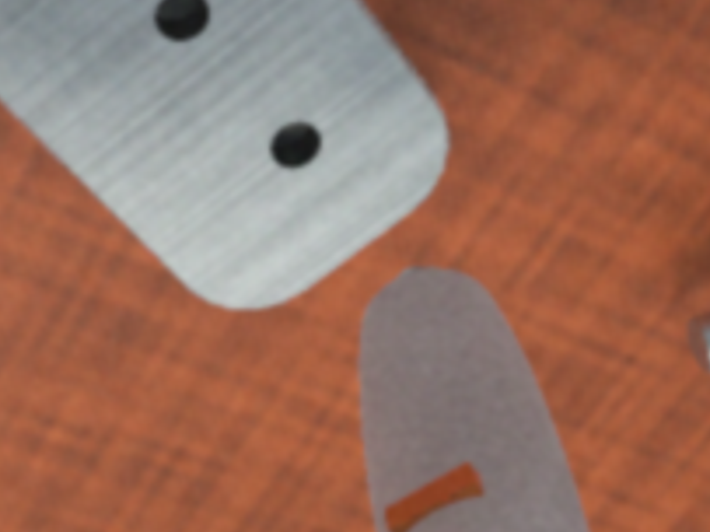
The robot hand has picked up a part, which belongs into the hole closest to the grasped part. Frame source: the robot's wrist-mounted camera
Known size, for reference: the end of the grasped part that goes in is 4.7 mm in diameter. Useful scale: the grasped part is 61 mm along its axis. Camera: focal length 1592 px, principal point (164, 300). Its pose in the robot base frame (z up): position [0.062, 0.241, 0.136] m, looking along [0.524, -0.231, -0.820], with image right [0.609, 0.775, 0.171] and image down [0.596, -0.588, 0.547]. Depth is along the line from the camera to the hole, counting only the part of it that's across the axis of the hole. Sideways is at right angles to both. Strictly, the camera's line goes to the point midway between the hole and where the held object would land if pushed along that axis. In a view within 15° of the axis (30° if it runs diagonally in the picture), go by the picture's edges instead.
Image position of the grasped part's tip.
(420, 288)

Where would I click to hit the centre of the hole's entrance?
(295, 145)

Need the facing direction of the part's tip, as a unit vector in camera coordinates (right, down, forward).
[0.00, -0.55, 0.84]

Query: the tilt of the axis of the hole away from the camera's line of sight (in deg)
32 degrees

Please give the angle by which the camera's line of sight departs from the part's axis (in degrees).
34 degrees

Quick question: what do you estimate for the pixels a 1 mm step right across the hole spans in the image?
10.9

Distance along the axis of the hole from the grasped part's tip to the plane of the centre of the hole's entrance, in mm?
24.7 mm

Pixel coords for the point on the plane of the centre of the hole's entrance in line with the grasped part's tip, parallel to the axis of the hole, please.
(339, 144)

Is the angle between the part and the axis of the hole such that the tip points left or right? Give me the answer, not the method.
Right

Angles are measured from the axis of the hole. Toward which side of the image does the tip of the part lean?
Right

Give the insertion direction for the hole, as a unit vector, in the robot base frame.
[0.00, 0.00, -1.00]

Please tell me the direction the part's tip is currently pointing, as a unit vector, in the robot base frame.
[0.11, 0.13, -0.99]

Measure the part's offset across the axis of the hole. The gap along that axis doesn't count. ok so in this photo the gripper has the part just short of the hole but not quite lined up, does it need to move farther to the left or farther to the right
farther to the left

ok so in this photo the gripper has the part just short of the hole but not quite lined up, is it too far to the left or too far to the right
too far to the right

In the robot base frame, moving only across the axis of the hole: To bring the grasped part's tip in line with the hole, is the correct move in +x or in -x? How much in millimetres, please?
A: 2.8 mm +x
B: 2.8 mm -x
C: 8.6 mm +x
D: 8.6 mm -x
B

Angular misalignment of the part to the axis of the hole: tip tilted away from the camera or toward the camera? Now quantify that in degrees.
Away, 5 degrees

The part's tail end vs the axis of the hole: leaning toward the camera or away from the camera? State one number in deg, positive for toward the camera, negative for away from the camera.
5

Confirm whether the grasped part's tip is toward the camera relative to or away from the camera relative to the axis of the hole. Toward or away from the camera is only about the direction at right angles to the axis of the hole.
Away

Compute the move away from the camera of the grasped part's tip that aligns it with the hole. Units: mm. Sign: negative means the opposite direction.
-2.2
